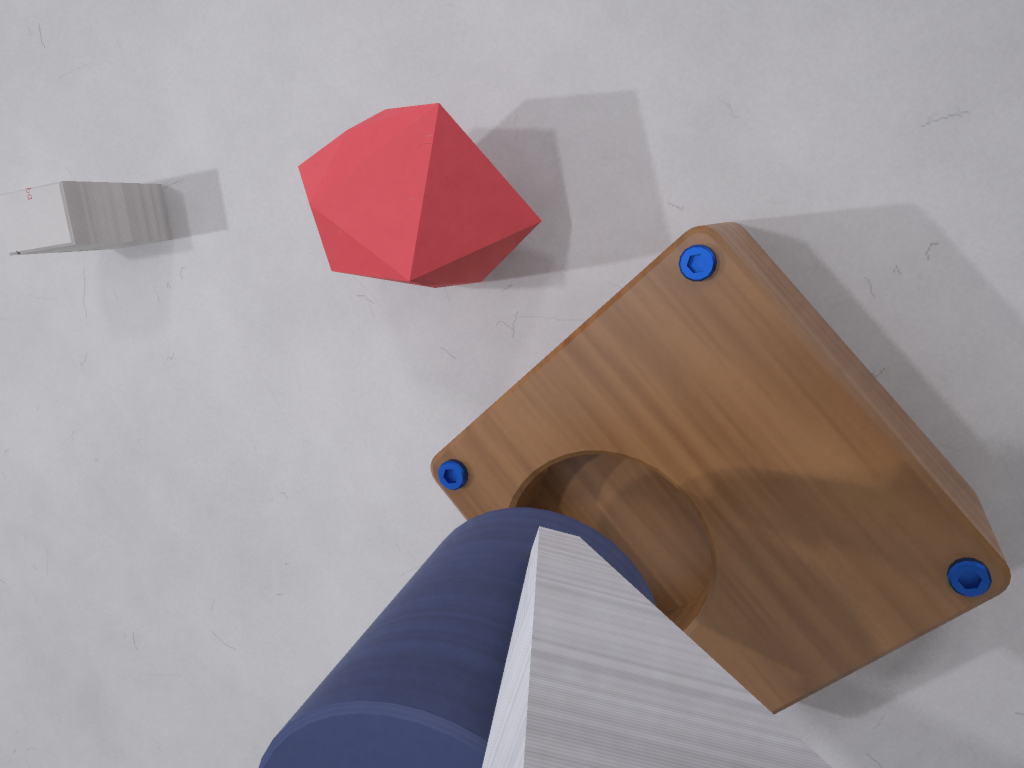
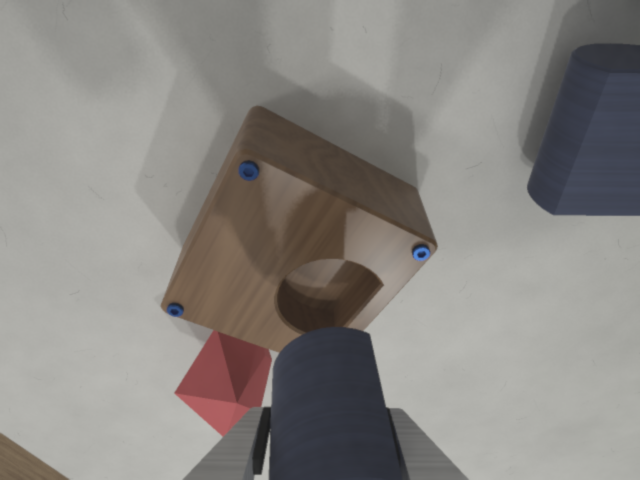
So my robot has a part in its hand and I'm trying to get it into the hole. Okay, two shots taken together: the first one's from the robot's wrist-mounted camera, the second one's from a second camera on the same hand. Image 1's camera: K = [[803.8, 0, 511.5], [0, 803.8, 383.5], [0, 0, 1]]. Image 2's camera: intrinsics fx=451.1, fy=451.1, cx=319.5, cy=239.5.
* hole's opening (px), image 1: (604, 556)
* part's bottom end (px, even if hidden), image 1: (538, 618)
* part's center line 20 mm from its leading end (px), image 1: (497, 697)
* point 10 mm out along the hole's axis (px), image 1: (588, 578)
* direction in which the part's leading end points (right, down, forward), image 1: [0.31, -0.28, 0.91]
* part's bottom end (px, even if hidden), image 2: (333, 370)
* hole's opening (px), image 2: (330, 302)
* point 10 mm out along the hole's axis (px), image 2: (331, 322)
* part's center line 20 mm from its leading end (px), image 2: (339, 424)
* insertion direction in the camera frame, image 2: [-0.01, -0.60, 0.80]
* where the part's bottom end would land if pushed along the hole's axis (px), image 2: (330, 307)
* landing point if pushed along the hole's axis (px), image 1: (590, 549)

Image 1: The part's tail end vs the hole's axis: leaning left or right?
right

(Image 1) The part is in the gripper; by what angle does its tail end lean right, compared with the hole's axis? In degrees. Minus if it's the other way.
+4.1

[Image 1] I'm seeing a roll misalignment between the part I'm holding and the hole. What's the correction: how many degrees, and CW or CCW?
30.1° CW

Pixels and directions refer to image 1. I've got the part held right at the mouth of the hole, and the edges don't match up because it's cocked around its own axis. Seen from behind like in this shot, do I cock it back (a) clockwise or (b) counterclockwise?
a

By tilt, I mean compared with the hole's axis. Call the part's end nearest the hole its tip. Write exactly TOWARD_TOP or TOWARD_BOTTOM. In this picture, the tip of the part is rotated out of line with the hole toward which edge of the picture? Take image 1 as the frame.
TOWARD_TOP

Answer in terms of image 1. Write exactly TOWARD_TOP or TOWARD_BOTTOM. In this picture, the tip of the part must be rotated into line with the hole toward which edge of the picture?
TOWARD_BOTTOM

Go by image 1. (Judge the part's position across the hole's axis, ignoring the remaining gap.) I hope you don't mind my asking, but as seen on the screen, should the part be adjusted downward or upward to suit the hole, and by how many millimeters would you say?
Downward, 1 mm

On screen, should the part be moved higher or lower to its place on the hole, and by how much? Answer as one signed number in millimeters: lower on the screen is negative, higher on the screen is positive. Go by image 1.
-1 mm

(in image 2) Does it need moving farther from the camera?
No.
